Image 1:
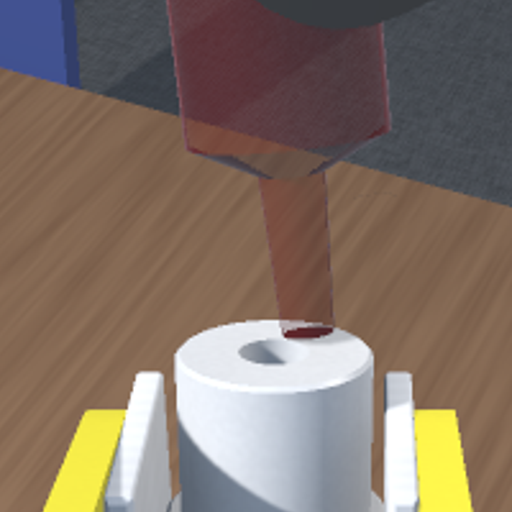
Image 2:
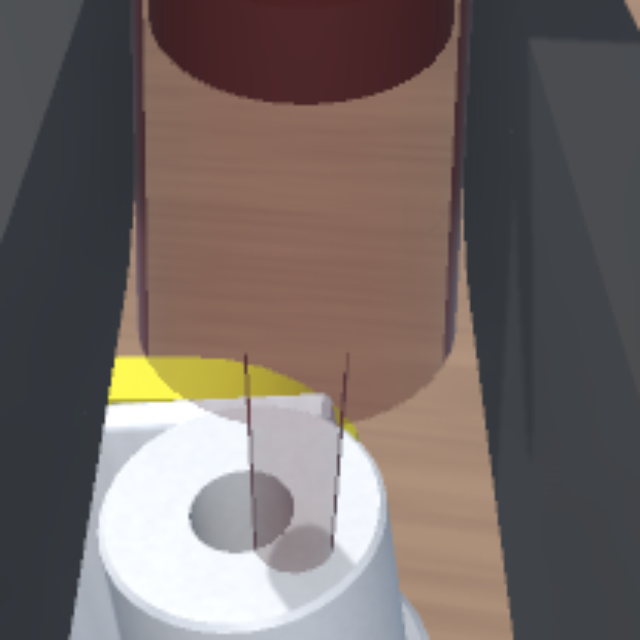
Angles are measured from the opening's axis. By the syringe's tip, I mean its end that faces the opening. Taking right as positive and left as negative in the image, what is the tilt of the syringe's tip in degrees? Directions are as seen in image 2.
-8°

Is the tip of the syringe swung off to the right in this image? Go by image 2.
No.

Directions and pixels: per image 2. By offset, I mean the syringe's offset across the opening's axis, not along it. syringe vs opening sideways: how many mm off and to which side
2.7 mm, right

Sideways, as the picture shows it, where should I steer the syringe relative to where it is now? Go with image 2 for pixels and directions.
Further left

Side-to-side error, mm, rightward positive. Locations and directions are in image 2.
2.7 mm

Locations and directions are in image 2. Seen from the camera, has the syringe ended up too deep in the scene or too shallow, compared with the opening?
Too shallow

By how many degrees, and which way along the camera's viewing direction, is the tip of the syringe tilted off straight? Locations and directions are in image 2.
4° toward the camera

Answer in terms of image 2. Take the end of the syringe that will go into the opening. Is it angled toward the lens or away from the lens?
Toward the lens

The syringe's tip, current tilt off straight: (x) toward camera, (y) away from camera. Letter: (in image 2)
x
